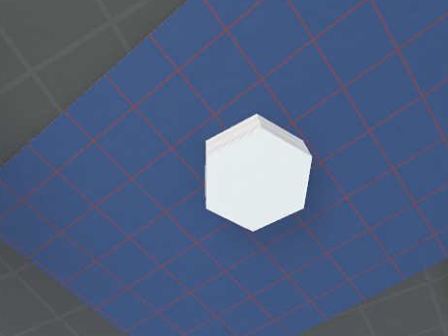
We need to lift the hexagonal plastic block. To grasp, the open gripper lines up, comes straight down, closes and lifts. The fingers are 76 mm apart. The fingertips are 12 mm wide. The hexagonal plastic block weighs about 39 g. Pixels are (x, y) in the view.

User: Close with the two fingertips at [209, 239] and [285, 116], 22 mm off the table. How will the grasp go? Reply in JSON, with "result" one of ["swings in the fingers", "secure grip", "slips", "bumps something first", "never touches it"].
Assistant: {"result": "never touches it"}
